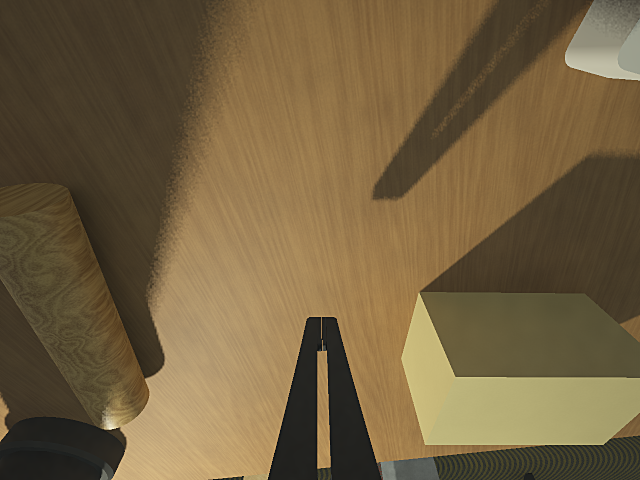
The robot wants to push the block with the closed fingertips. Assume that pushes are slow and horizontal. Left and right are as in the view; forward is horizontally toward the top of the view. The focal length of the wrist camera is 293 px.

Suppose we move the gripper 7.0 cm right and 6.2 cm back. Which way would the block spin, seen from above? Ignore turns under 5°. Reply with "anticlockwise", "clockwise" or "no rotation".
anticlockwise
